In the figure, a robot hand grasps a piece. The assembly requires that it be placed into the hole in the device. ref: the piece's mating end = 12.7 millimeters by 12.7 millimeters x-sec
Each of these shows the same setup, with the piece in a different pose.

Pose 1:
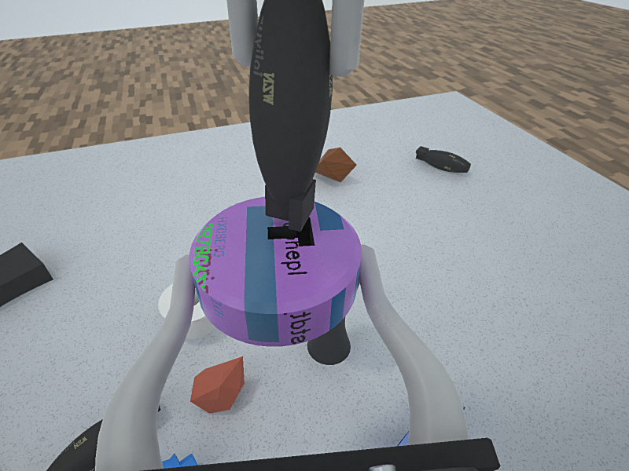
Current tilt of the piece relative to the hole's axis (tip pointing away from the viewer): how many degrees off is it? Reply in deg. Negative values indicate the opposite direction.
-3

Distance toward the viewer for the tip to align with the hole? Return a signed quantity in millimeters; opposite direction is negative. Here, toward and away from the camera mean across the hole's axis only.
4

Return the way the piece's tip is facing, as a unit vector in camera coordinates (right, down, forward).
[-0.05, 0.79, 0.61]

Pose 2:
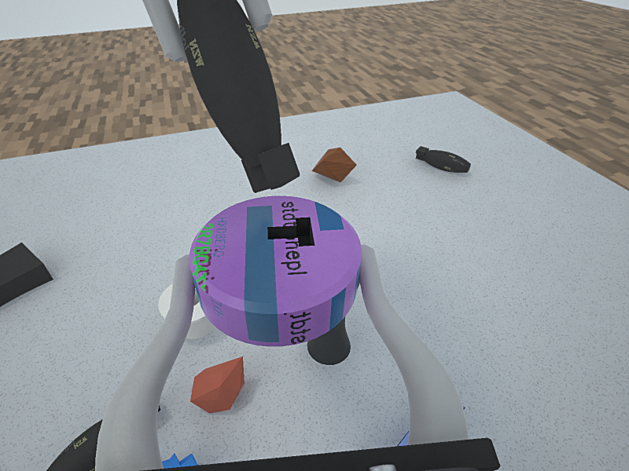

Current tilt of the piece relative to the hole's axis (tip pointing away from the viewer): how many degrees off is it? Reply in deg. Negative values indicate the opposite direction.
-27

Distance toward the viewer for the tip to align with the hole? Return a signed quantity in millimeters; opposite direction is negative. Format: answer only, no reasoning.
10

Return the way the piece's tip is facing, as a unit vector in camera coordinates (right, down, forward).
[0.33, 0.91, 0.24]

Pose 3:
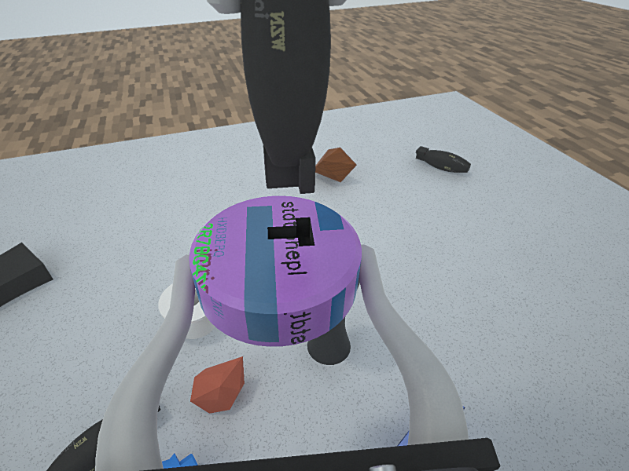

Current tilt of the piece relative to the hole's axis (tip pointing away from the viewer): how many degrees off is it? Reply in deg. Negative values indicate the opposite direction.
0

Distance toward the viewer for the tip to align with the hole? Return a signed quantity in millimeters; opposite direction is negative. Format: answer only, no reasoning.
2

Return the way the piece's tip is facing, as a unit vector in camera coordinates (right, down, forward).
[0.00, 0.76, 0.65]

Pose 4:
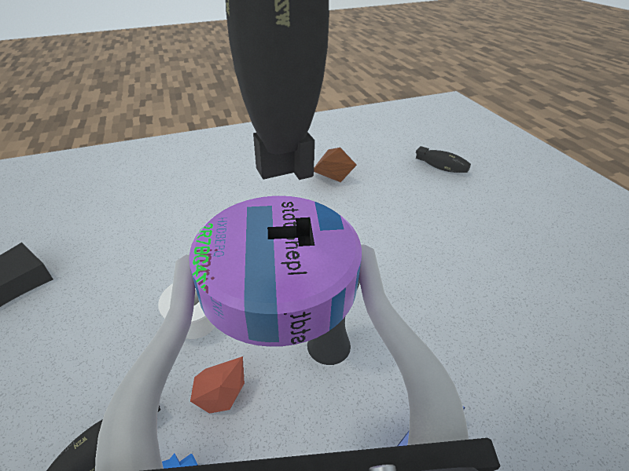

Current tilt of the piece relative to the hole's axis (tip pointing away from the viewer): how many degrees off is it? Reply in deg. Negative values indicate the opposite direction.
2

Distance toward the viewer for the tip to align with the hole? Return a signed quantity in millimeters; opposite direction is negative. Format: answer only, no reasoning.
0

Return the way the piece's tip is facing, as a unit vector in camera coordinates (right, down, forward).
[-0.01, 0.73, 0.68]

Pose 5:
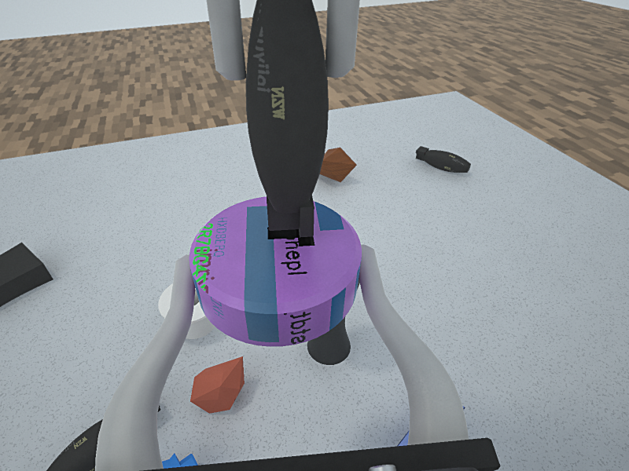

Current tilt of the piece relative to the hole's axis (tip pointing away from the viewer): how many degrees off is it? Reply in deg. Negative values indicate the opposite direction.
0

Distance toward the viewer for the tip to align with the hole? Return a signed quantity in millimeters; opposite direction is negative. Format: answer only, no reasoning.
0

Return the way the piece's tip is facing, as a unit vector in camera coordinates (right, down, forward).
[0.00, 0.76, 0.65]

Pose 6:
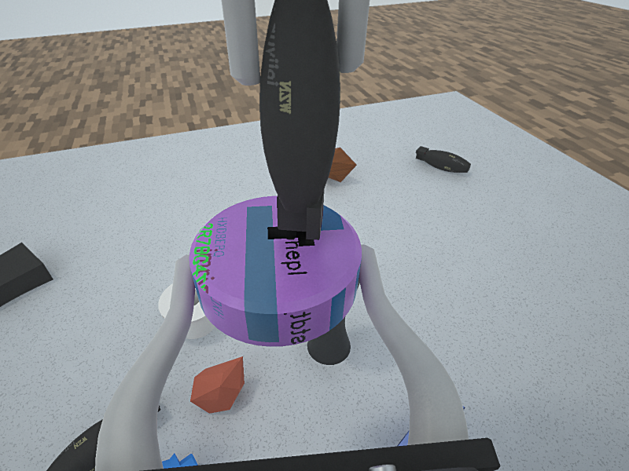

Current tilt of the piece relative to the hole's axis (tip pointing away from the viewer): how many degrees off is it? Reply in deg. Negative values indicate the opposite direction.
-5

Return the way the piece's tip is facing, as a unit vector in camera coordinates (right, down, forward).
[-0.01, 0.81, 0.59]

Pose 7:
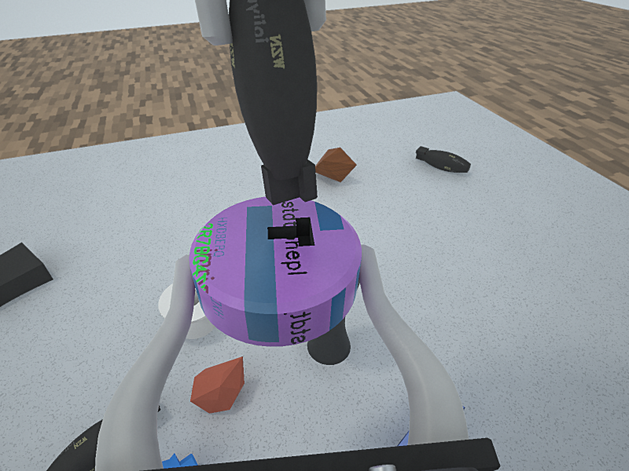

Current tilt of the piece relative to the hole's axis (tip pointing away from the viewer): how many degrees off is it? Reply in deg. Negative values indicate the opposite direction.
-8

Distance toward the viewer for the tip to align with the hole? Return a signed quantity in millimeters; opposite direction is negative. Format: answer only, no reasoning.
6

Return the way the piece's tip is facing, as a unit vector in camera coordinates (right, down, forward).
[0.09, 0.84, 0.54]

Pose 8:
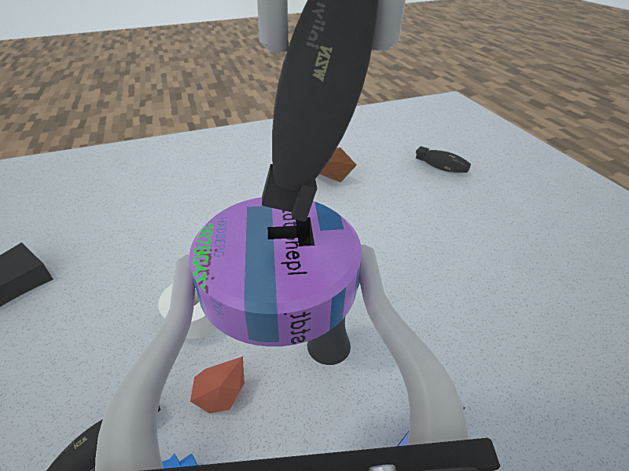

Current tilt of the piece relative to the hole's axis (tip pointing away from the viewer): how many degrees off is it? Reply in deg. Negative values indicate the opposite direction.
-8

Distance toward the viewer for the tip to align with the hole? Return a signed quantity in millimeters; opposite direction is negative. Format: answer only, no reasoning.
0

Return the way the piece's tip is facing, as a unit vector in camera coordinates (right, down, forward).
[-0.28, 0.82, 0.51]
